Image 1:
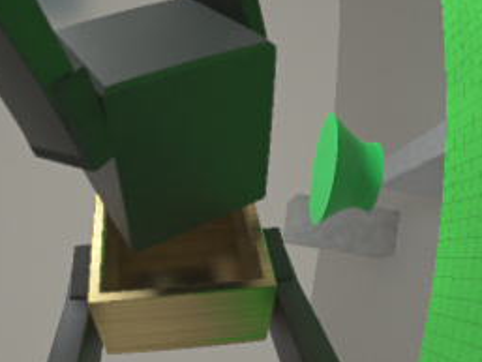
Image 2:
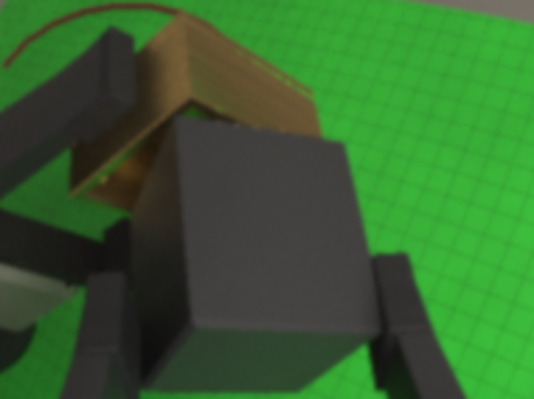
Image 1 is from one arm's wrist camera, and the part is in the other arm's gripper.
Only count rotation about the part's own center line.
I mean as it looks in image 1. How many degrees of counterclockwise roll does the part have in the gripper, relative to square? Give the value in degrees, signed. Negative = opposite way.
-23
